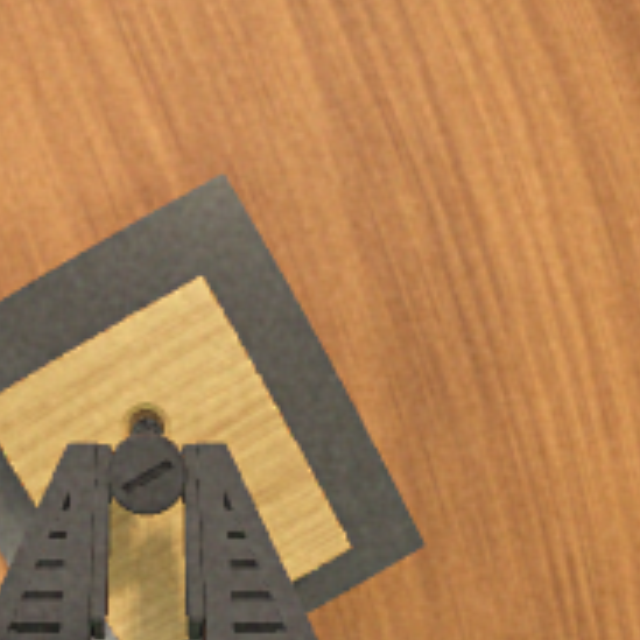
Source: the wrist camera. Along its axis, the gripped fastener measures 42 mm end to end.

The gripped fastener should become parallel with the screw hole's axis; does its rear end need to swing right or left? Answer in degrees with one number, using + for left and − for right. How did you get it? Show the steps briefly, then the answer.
Leading end at x=146, y=433
30 mm back along its center line: x=146, y=461
If it were straight, that would be at x=147, y=453
The difference has a component of 0.7 px left
At about 6.51 px/mm, that's 0.7 / 6.51 = 0.1 mm
Its rear end leans asin(0.1 / 30) = 0° that way
=> 0
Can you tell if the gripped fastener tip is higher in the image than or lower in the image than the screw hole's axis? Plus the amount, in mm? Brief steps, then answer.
Leading end at x=146, y=433, screw hole at x=145, y=428
Gap along the axis ≈ 10.5 mm
Pushed straight in, it lands at x=146, y=427
Its miss has a component of 0.7 px up in the image
Scale that way ≈ 4.96 px/mm
Offset = 0.7 / 4.96 = 0.1 mm
=> 0.1 mm higher
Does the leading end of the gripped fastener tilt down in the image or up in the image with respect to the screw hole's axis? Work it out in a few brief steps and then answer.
Leading end at x=146, y=433
30 mm back along its center line: x=146, y=461
If it were straight, that would be at x=147, y=453
The difference has a component of 8.3 px down in the image
At about 6.45 px/mm, that's 8.3 / 6.45 = 1.3 mm
Its rear end leans asin(1.3 / 30) = 2° that way, so its leading end points up in the image
=> Up
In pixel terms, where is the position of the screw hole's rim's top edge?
x=145, y=409
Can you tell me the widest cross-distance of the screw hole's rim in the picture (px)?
38
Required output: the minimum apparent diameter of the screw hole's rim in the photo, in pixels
37
